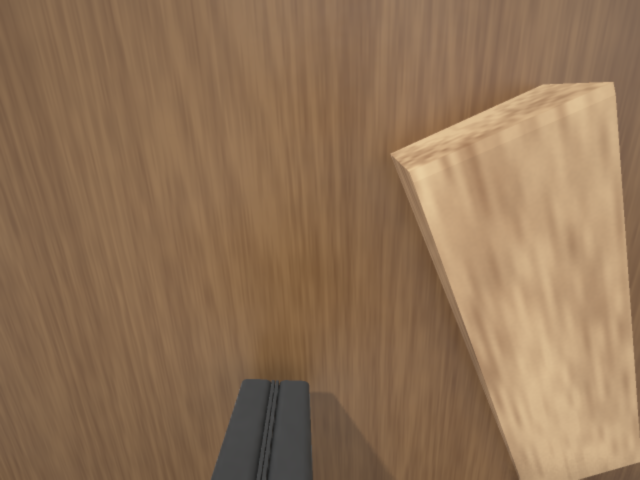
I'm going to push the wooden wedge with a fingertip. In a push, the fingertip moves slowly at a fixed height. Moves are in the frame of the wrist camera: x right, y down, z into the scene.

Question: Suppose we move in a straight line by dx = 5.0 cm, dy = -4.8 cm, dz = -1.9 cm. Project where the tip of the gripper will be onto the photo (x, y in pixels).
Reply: (508, 203)

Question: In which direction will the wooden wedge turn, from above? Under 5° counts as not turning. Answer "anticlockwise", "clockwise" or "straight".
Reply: clockwise

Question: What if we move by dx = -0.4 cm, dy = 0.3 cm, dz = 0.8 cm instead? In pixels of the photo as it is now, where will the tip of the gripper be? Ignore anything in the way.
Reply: (264, 400)
